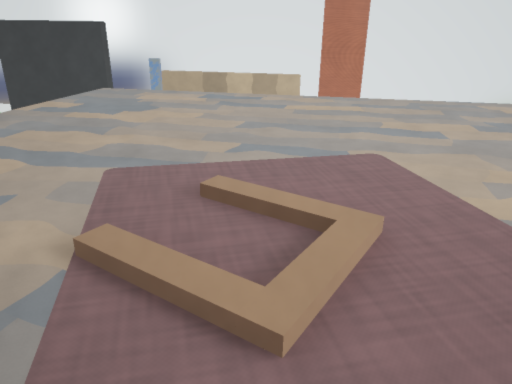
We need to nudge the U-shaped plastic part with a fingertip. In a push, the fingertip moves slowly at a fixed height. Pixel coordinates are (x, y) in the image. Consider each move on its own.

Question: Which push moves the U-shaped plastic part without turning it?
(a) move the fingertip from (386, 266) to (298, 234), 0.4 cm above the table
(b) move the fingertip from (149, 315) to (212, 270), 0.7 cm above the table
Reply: (b)
